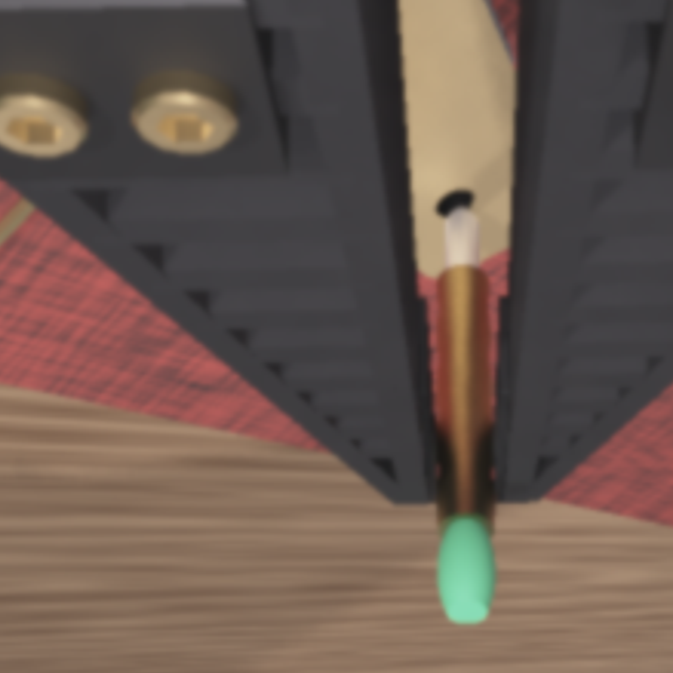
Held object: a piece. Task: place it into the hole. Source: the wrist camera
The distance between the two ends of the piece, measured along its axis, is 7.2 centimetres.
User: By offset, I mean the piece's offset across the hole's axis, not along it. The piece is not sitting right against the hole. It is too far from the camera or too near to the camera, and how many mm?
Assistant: Too far from the camera, by 2.3 mm.
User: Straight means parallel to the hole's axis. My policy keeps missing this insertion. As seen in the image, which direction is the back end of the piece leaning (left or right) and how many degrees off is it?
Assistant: Left, 15 degrees
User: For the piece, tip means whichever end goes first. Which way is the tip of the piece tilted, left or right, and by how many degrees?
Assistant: Right, 15 degrees
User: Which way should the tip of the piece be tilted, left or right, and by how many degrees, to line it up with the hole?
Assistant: Left, 15 degrees
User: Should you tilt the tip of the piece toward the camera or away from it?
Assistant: toward
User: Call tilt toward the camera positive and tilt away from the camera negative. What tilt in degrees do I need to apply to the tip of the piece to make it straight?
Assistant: +15°
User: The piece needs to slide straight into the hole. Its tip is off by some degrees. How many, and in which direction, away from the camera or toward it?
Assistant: 15 degrees, away from the camera.
